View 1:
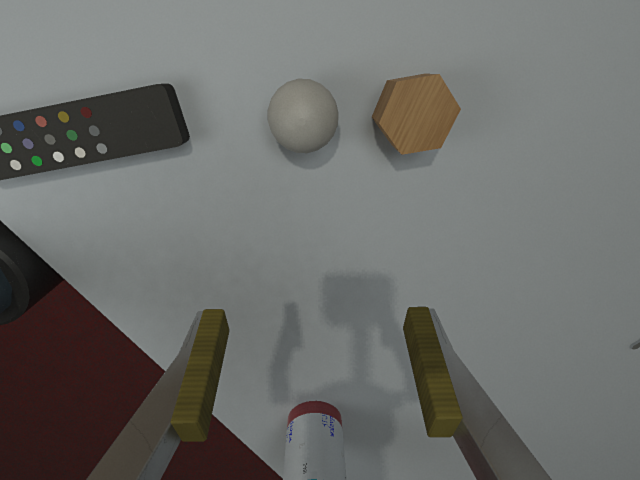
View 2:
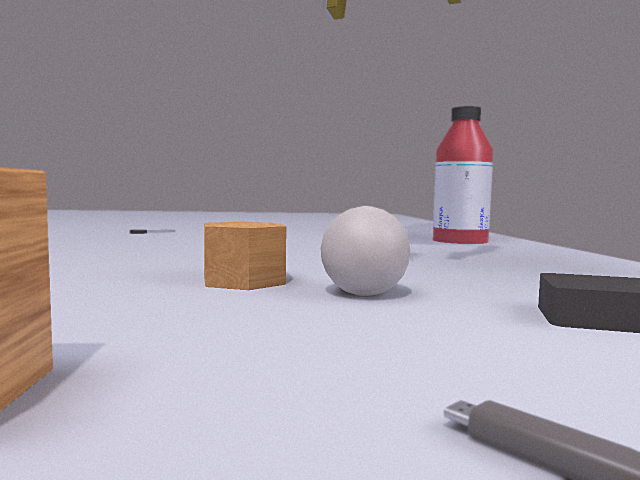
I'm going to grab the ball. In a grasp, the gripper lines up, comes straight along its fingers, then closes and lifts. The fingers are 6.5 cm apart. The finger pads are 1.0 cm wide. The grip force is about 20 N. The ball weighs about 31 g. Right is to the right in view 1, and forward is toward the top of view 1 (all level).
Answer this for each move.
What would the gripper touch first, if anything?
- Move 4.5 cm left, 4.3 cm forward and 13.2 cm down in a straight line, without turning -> The ball
